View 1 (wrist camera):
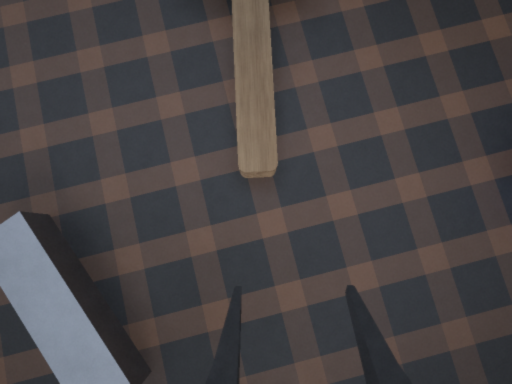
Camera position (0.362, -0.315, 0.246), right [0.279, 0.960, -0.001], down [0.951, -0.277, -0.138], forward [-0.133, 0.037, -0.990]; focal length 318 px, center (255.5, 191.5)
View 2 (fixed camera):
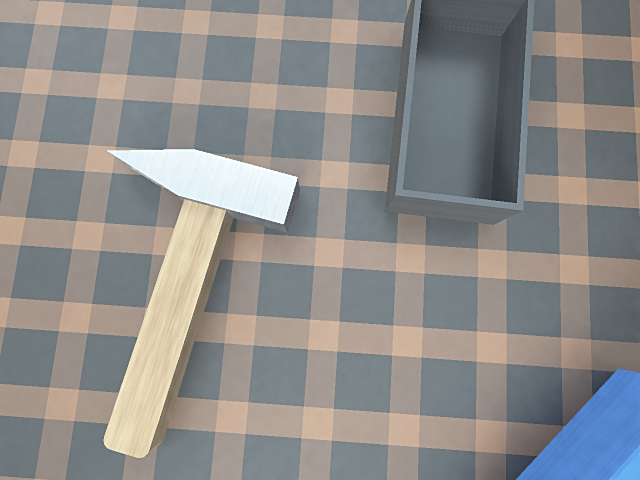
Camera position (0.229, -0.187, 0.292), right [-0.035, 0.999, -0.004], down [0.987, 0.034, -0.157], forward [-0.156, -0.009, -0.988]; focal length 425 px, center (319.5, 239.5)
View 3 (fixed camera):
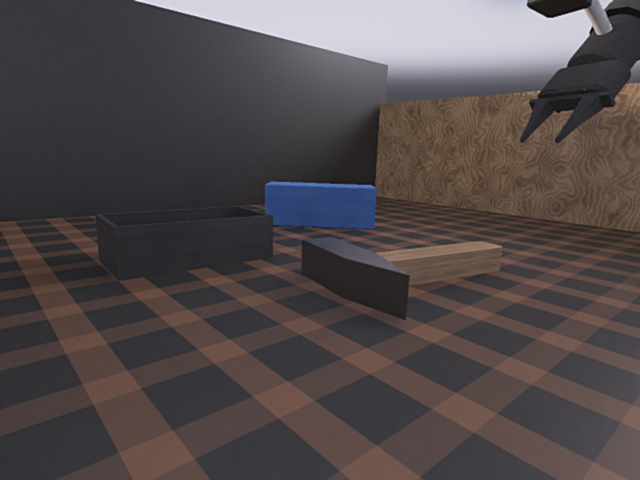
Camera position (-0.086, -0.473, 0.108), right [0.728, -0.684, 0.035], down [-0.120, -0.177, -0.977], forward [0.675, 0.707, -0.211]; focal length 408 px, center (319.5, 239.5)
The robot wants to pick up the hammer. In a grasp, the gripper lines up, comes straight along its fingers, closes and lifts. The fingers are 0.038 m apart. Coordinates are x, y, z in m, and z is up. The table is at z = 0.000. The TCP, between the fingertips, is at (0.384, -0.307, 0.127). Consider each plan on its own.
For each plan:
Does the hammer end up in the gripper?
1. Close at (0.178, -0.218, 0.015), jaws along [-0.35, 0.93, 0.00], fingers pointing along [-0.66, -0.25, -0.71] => No
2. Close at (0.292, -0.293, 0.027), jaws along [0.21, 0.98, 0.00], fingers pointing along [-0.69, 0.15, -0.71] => No
